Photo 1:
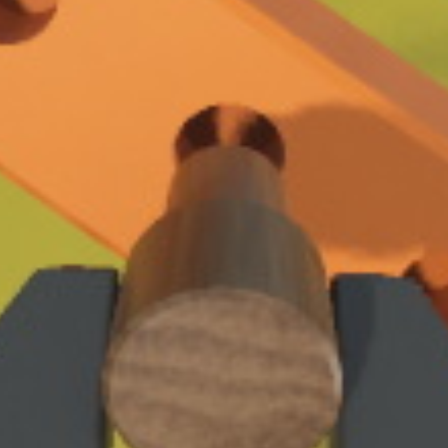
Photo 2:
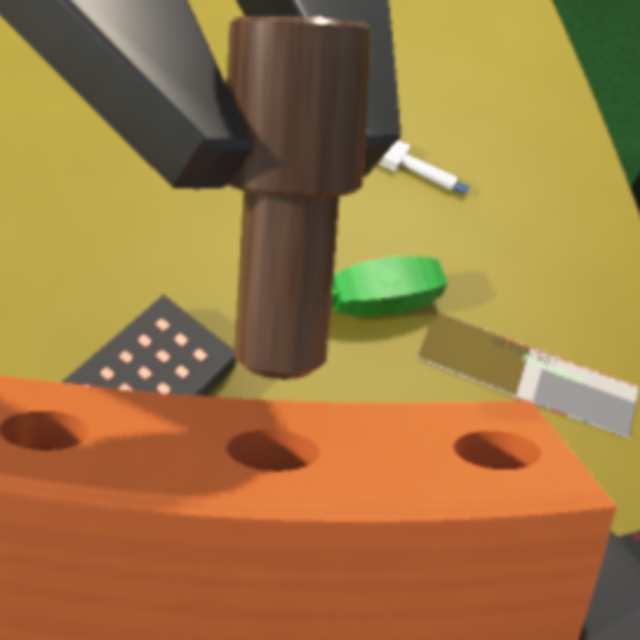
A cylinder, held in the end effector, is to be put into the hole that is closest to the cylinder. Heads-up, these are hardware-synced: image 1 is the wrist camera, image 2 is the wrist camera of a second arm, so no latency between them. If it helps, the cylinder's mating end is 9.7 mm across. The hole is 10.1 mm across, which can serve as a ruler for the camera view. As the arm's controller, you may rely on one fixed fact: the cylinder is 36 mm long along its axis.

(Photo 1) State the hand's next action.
It's lined up and straight, so guide it straight in.
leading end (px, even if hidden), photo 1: [227, 193]
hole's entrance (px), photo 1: [228, 155]
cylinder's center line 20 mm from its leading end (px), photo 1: [224, 290]
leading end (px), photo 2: [279, 366]
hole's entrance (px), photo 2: [273, 449]
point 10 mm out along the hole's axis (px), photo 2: [279, 365]
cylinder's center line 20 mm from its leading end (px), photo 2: [292, 177]
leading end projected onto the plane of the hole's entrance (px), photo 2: [273, 449]
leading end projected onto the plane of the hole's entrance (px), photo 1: [228, 155]
